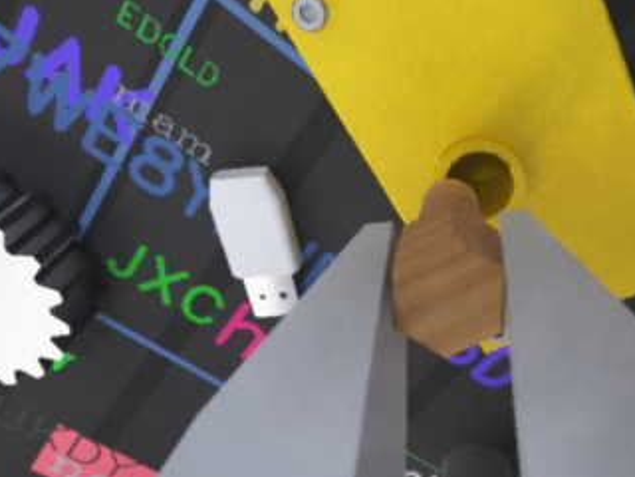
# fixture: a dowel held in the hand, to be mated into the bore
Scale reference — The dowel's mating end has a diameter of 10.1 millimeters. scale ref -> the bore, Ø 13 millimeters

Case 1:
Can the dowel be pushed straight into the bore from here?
Not yet. Swing the dowel's back end 12° farther from the camera, pivoting on its tip. Shift the dowel 5.2 mm right. Then guide it straight in.
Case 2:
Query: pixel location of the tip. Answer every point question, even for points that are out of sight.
(449, 208)
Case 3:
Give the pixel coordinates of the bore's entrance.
(479, 187)
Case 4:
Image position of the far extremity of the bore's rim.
(477, 219)
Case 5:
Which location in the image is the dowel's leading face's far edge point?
(449, 236)
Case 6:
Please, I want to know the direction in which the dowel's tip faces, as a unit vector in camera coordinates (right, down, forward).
[0.00, -0.42, 0.91]
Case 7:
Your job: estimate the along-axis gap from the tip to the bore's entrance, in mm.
7.2
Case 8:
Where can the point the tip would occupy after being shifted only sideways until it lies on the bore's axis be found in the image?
(479, 203)
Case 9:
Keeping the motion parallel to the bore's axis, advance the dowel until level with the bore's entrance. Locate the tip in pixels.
(451, 191)
